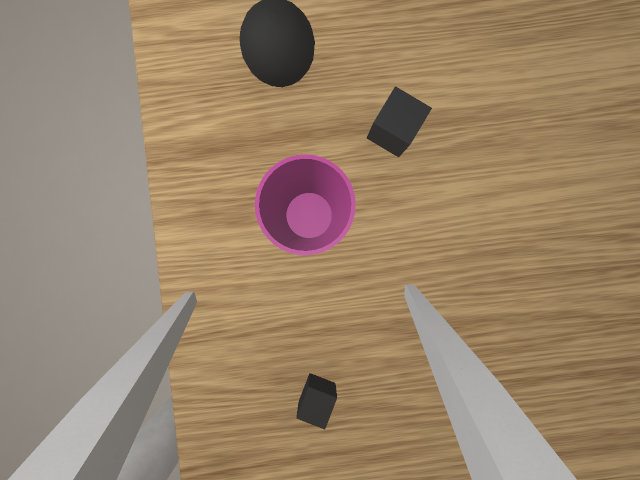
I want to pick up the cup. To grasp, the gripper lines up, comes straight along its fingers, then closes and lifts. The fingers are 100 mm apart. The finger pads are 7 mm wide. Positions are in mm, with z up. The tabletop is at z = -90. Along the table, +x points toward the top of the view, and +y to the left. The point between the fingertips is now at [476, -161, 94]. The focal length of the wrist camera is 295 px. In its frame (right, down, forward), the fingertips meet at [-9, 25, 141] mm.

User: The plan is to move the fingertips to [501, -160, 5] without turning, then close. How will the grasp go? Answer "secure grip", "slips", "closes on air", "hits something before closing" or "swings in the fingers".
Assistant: closes on air
